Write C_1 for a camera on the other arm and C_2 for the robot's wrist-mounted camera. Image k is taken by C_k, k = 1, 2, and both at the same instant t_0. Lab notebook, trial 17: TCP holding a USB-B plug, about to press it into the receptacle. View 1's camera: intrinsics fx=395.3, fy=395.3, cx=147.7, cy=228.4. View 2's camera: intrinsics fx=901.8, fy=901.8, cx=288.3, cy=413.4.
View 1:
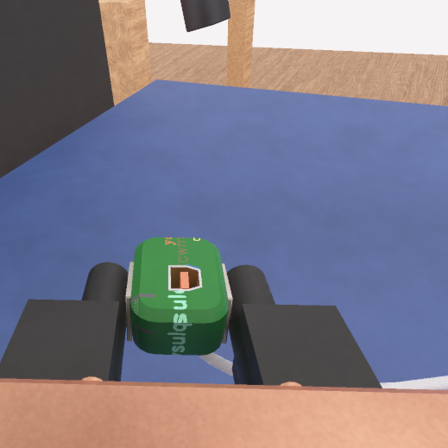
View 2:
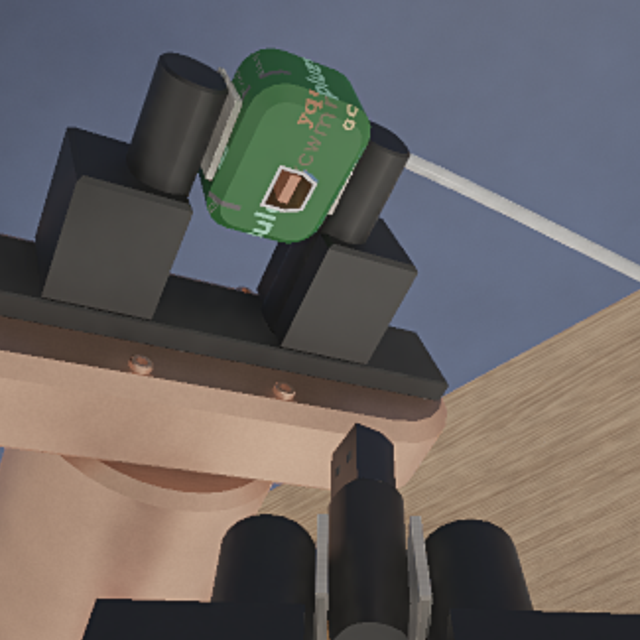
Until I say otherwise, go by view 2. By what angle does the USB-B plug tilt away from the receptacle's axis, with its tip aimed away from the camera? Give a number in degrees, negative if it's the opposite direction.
10

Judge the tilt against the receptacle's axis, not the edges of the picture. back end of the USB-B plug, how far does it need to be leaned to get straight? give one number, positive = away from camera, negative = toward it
+10°

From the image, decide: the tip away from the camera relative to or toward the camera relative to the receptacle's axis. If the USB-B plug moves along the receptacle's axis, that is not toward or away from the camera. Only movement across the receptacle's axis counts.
Away

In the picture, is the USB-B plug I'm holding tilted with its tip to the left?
No

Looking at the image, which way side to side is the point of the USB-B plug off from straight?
Right

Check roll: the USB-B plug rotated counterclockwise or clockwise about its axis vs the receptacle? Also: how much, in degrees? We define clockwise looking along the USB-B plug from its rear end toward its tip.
Clockwise, 1 degree

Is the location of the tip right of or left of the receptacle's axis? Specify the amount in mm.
Left, 2 mm

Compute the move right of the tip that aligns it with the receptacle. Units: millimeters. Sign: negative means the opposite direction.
2
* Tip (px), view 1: [207, 21]
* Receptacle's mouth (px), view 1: [184, 277]
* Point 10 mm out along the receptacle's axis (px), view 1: [186, 250]
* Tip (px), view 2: [363, 445]
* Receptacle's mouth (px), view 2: [290, 191]
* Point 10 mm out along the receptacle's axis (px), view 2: [300, 221]
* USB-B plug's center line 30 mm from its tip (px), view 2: [367, 604]
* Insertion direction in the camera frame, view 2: [-0.20, -0.74, 0.64]
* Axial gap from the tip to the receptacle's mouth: 64 mm
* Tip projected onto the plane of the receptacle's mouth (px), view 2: [283, 205]
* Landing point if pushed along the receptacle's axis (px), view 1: [185, 286]

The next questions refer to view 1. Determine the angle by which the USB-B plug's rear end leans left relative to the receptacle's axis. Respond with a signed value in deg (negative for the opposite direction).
15

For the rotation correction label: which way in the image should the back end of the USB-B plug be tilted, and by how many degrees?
Right, 15°
